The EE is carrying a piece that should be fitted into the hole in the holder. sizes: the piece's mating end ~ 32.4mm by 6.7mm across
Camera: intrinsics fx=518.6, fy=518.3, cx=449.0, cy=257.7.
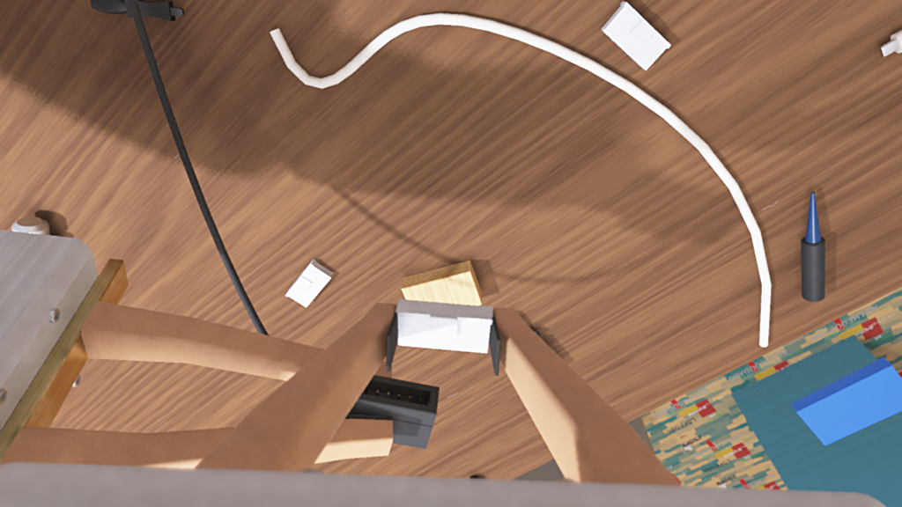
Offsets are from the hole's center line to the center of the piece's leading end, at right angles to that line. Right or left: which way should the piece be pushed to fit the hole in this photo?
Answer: It should be pushed to the left.
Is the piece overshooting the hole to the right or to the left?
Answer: right
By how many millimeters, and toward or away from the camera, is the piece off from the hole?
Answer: 9.1 mm away from the camera.
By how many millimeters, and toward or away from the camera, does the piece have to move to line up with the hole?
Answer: 9.1 mm toward the camera.
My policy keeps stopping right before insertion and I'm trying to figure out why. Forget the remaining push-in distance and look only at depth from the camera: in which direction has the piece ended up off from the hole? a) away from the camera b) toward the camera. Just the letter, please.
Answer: a
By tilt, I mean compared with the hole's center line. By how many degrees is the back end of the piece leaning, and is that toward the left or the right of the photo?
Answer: 10°, toward the left.
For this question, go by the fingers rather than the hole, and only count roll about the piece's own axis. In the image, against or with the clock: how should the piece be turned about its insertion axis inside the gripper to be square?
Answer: against the clock
